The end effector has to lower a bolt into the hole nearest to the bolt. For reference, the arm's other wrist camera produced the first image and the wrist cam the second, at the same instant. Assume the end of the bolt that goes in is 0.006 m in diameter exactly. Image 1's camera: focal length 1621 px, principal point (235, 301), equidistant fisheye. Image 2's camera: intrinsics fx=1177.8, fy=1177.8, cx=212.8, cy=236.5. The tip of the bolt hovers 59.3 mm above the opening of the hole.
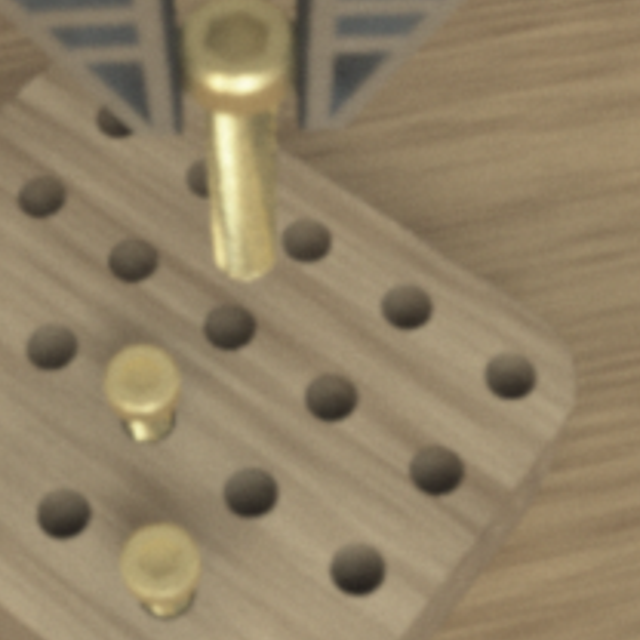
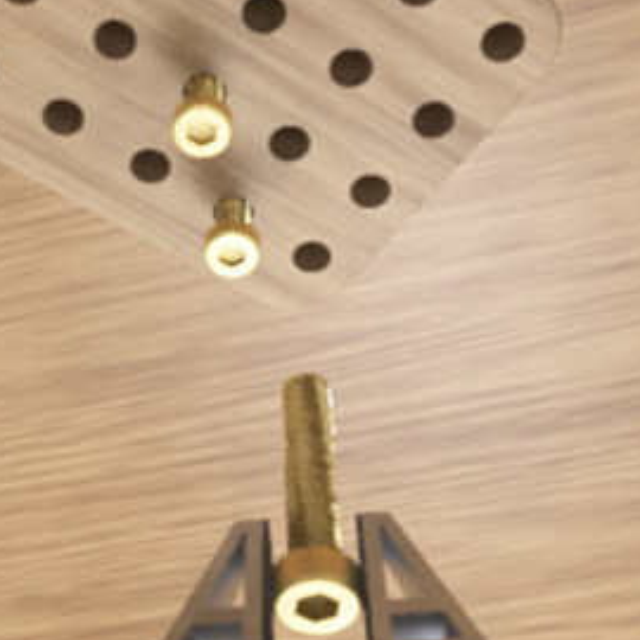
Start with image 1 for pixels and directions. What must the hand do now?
It's lined up and straight, so guide it straight in.
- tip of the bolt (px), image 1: (245, 253)
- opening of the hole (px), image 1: (251, 492)
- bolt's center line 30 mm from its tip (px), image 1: (238, 56)
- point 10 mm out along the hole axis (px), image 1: (249, 461)
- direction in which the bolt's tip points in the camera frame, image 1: [0.03, 0.48, 0.88]
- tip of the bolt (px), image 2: (305, 388)
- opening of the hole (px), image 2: (289, 143)
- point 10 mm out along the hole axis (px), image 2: (291, 176)
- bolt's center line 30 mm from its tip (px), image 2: (316, 587)
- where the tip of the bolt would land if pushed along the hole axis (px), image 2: (292, 142)
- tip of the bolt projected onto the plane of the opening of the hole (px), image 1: (254, 491)
